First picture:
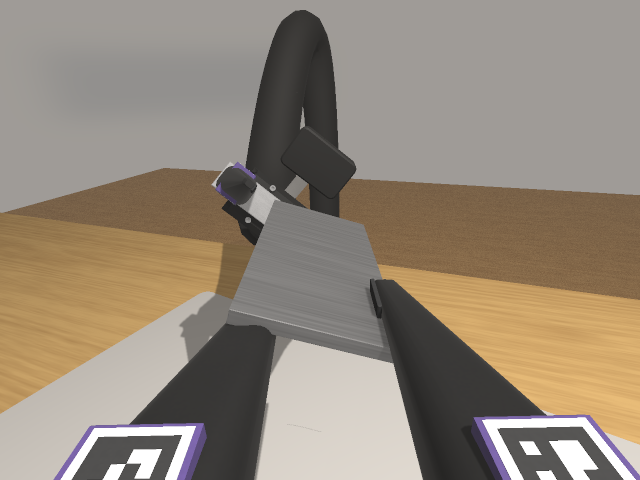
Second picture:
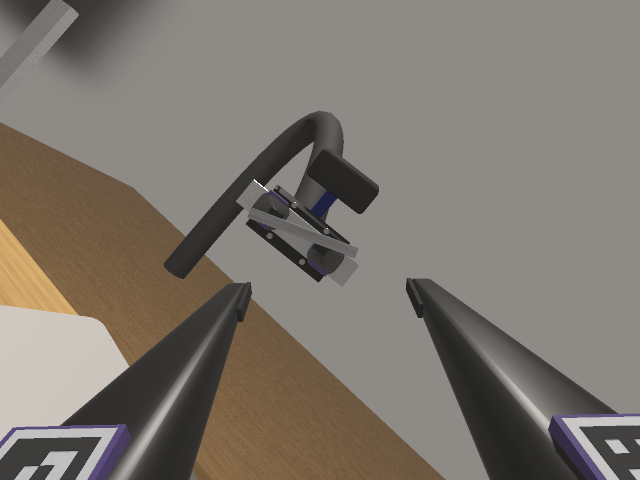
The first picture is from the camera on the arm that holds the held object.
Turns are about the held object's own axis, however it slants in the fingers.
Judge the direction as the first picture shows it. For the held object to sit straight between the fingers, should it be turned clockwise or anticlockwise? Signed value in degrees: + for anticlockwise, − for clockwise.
18
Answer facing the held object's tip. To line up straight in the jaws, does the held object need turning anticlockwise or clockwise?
clockwise
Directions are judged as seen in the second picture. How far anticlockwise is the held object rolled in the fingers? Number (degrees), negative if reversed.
18
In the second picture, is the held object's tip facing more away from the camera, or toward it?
toward
